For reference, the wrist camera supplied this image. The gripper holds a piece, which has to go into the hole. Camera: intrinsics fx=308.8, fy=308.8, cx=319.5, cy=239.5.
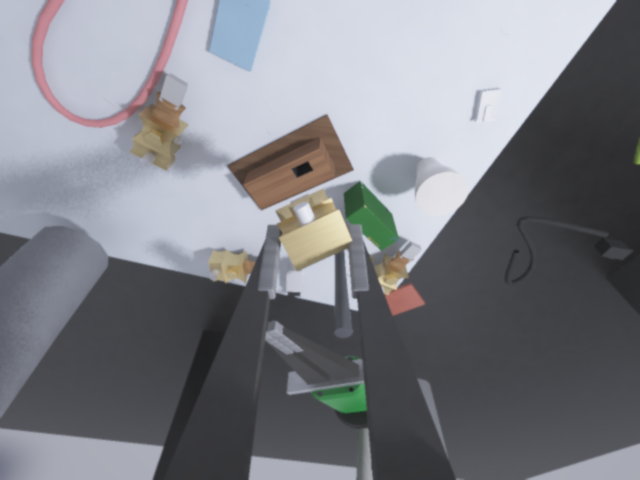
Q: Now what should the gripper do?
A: Swing the piece's tail end 7.5 deg to the left and 19.6 deg further from the camera, pivoting on its tip. Turn it 5.3 deg anticlockwise, as seen from its tail end. Move the piece 2.0 mm to the left and 7.4 mm further from the camera. Then slide it straight in.
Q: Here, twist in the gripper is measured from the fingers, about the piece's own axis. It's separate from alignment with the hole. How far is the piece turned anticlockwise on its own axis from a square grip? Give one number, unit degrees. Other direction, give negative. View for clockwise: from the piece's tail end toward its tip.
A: +23.0
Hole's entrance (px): [302, 169]
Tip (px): [301, 201]
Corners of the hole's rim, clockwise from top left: [291, 169], [307, 161], [313, 170], [297, 177]
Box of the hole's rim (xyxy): [291, 161, 313, 177]
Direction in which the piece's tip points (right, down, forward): [-0.16, -0.38, 0.91]
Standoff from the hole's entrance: 62.1 mm
